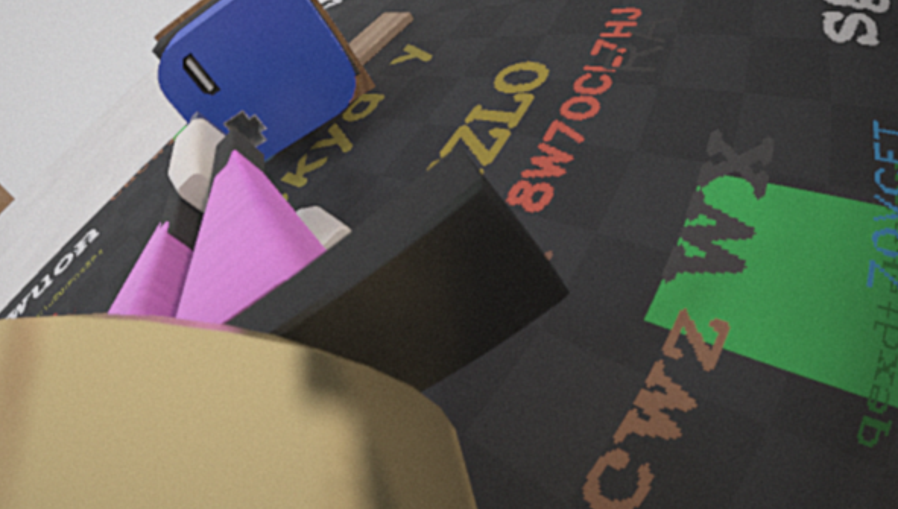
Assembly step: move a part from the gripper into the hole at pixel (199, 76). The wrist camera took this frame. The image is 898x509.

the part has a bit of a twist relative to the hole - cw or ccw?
ccw

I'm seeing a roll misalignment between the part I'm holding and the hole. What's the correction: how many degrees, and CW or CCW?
10° CW

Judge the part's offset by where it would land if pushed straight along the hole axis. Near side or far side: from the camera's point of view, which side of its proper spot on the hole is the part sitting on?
Far side

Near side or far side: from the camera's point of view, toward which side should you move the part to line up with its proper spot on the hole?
Near side

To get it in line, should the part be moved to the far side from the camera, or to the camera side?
To the camera side, 7 mm.

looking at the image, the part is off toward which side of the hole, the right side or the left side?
the right side

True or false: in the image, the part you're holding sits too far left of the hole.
False

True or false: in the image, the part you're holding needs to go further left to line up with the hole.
True

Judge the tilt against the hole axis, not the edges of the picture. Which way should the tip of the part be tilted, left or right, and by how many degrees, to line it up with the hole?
Right, 3 degrees
